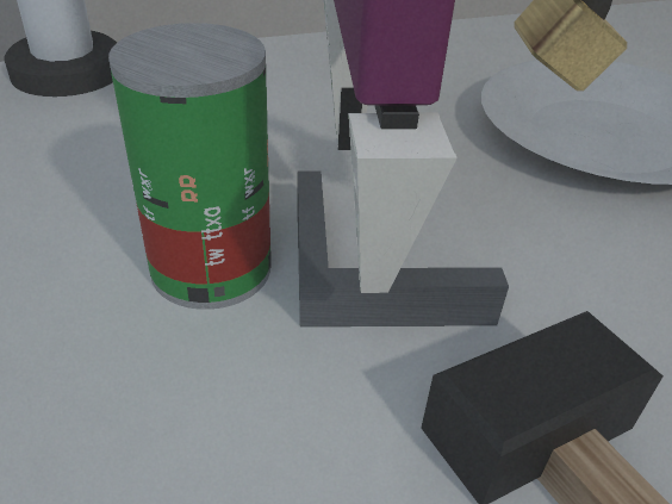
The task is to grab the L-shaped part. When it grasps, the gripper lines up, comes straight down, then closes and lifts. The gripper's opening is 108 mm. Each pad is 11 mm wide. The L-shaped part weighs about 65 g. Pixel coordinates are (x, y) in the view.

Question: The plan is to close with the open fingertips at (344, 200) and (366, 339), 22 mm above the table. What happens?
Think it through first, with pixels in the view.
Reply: Way in: clear.
The fingers overlap it by 5 mm from their tips.
Width at the pads: 13 mm
Once gripped, the pads press on it head-on.
Weight: about 65 g
Center of mass: (356, 266), 24 mm horizontally from the middle of where it's gripped
The pads can hold that.
Answer: It's held firmly, and lifts cleanly.
